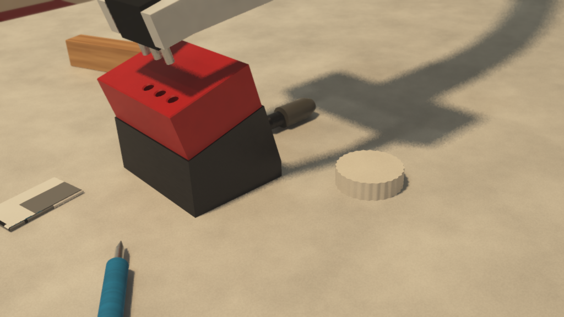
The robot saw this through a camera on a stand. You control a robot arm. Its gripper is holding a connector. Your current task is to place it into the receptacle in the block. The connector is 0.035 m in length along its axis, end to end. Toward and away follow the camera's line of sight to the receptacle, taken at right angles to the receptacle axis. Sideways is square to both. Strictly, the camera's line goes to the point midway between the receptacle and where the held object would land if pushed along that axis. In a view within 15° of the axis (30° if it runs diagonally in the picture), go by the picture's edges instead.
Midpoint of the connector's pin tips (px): x=158, y=57
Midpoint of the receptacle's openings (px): x=160, y=92
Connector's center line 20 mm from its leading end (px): x=143, y=23
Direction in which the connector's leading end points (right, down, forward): [0.25, 0.76, 0.60]
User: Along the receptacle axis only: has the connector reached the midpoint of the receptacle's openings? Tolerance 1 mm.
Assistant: No
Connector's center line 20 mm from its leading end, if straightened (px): x=144, y=23
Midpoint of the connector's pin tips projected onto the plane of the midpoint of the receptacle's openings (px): x=167, y=79
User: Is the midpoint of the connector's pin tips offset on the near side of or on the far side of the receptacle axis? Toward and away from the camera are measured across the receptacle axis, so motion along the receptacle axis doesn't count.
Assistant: Far side
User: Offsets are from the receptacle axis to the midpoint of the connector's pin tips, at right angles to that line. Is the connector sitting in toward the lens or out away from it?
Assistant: out
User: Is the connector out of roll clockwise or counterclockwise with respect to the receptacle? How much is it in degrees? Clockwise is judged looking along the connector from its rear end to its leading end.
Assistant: 0.2 degrees clockwise
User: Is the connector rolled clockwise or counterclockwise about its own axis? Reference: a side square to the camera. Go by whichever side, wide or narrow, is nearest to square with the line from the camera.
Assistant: Counterclockwise
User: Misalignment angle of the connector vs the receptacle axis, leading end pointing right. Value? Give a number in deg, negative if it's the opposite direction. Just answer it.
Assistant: +0.7
